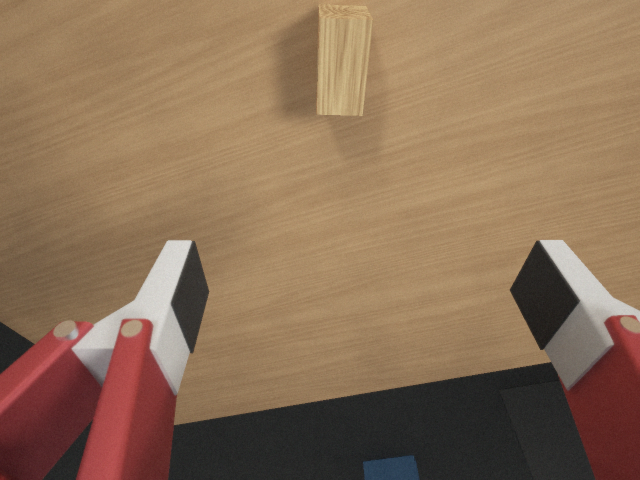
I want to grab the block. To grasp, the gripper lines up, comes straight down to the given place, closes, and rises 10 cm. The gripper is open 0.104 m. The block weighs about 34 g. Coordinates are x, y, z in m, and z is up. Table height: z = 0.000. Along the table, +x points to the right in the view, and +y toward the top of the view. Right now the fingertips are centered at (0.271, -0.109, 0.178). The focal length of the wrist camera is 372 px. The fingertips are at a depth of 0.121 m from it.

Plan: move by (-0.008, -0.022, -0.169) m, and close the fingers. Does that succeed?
No.

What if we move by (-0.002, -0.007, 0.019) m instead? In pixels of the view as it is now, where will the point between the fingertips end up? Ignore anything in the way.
(362, 329)

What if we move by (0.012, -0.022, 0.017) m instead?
(399, 348)

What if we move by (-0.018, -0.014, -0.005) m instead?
(308, 285)

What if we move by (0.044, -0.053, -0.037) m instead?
(435, 285)

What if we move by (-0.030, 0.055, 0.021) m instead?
(233, 142)

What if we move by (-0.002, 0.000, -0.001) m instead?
(357, 264)

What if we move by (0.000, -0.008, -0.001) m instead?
(361, 281)

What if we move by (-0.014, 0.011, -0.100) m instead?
(317, 108)
